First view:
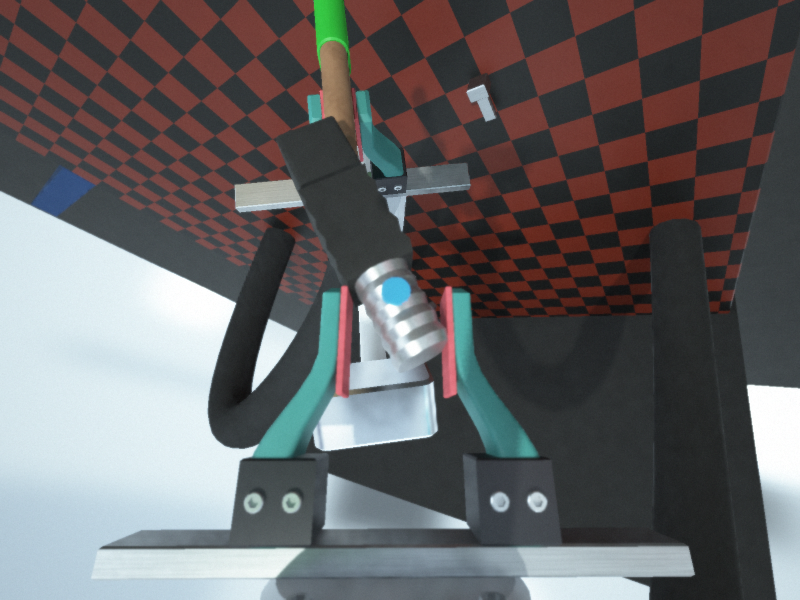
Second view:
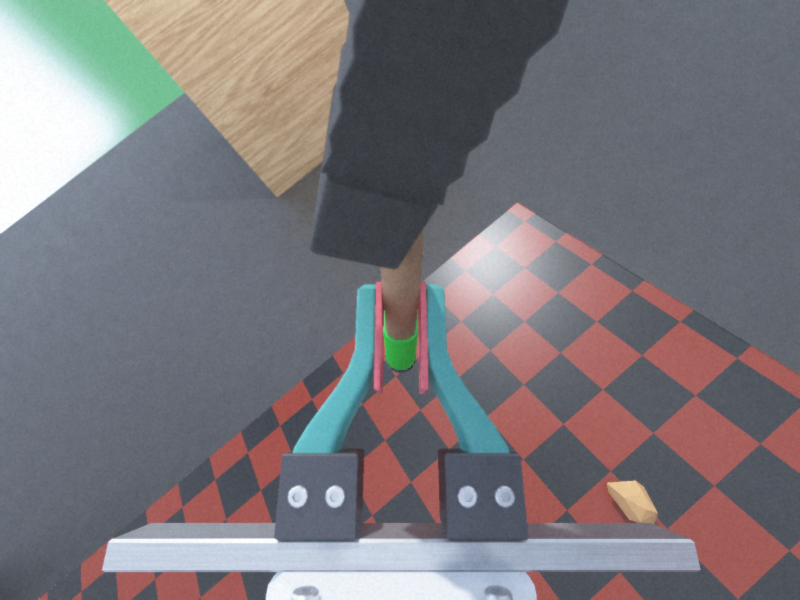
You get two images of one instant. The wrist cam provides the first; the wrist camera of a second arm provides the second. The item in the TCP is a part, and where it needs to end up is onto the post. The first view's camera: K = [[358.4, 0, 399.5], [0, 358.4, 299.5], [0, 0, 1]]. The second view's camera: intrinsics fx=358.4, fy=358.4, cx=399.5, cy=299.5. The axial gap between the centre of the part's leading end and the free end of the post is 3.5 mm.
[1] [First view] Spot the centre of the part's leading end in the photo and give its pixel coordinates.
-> (313, 155)

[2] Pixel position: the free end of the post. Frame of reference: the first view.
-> (342, 151)

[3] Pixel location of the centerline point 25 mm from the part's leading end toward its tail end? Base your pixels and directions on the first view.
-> (344, 212)

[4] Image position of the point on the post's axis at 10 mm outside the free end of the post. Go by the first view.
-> (345, 175)

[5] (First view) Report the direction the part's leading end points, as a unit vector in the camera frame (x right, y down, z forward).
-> [-0.46, -0.83, 0.31]

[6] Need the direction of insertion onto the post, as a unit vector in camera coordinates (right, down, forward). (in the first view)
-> [-0.12, -0.94, 0.33]

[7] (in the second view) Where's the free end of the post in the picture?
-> (401, 237)

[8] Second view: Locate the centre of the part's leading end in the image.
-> (358, 215)

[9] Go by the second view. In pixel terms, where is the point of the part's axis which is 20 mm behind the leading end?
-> (386, 143)

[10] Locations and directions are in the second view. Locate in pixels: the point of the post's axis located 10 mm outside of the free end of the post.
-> (401, 206)

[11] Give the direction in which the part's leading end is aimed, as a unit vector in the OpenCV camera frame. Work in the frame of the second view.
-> [-0.35, 0.45, 0.82]

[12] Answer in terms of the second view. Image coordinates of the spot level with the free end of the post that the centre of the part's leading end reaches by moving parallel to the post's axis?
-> (360, 226)

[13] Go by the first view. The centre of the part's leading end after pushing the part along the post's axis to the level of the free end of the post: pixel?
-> (313, 147)

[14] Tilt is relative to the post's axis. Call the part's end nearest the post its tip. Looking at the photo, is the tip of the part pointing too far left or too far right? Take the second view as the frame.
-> It's pointing too far left.

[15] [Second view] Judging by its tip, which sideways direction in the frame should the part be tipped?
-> Right

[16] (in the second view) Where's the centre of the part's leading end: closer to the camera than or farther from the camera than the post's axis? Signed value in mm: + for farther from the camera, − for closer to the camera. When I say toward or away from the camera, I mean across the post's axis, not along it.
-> 4.0

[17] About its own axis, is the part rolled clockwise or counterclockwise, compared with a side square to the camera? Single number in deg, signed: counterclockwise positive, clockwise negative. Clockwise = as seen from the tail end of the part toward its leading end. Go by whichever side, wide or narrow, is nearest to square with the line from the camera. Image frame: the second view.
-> 13

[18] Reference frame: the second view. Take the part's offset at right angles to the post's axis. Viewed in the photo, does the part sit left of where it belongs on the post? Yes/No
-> Yes

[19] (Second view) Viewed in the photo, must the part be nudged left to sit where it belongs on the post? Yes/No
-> No

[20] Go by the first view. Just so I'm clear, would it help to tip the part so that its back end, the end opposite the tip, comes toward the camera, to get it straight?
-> No
